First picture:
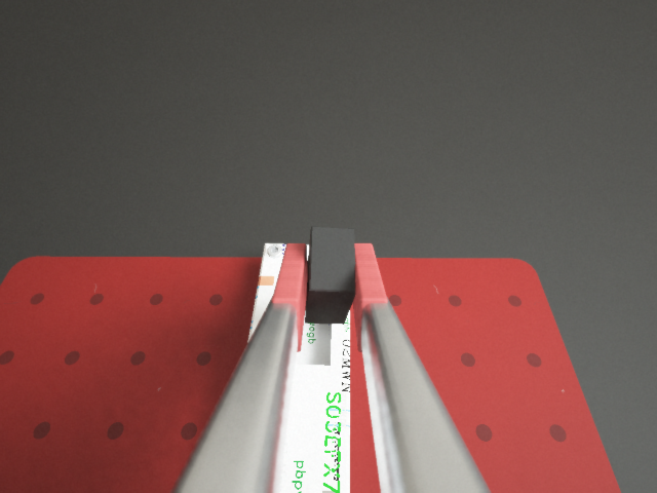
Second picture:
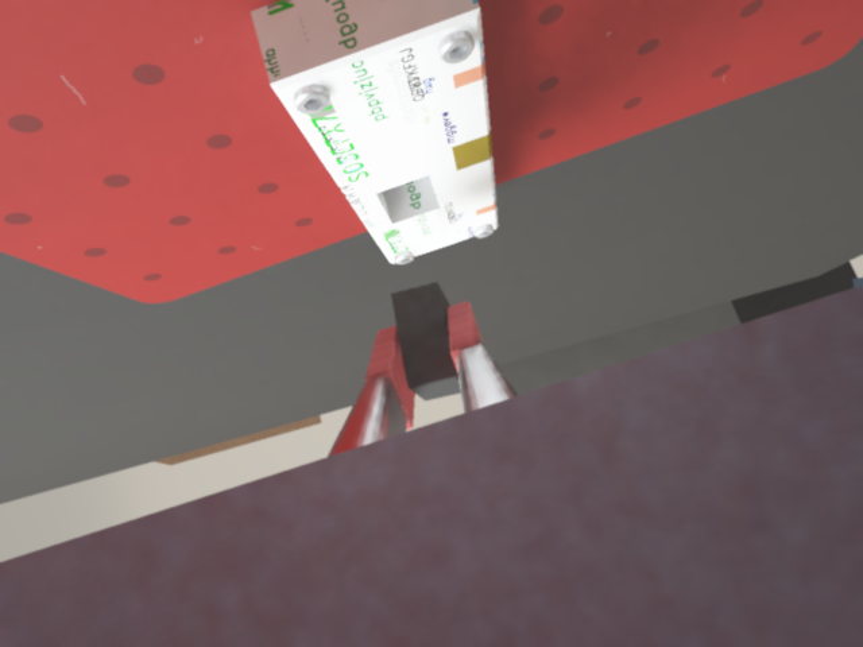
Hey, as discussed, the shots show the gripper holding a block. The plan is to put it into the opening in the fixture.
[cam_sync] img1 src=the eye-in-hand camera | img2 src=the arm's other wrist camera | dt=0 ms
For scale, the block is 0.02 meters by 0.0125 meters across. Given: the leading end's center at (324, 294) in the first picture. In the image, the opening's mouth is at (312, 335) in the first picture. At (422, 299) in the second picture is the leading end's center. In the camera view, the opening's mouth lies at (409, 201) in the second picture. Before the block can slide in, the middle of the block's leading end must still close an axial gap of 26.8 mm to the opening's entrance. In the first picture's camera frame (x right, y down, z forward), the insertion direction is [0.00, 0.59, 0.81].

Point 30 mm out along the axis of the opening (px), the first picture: (308, 298)
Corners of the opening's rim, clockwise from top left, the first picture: (295, 308), (332, 309), (330, 365), (289, 364)
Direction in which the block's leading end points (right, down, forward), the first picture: [-0.10, 0.51, 0.85]
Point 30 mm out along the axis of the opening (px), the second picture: (441, 301)
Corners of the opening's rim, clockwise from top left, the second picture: (375, 193), (429, 174), (440, 208), (392, 224)
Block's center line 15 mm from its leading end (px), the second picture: (432, 351)
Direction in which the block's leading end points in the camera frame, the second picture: [-0.18, -0.93, 0.31]
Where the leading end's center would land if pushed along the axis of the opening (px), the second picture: (394, 211)
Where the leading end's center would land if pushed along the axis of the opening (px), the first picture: (325, 328)
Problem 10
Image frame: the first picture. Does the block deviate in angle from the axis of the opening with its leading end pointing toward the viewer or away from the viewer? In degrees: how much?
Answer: 6 degrees away
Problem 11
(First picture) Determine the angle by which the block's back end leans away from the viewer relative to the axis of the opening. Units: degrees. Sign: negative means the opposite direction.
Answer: -6
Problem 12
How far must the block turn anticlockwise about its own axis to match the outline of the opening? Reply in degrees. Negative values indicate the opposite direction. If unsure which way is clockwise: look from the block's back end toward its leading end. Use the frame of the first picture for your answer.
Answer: -2
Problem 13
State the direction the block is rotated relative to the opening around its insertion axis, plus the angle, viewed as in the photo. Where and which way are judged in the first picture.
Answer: counterclockwise, 2°
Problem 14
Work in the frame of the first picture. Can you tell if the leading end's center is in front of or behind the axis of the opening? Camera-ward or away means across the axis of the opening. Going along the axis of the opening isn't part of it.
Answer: Behind
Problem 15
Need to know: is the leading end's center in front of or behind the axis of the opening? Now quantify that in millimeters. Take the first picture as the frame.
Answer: 3 mm behind
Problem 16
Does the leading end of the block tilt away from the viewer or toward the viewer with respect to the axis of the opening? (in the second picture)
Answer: Away
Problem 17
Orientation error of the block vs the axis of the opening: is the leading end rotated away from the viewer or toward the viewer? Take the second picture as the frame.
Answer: Away
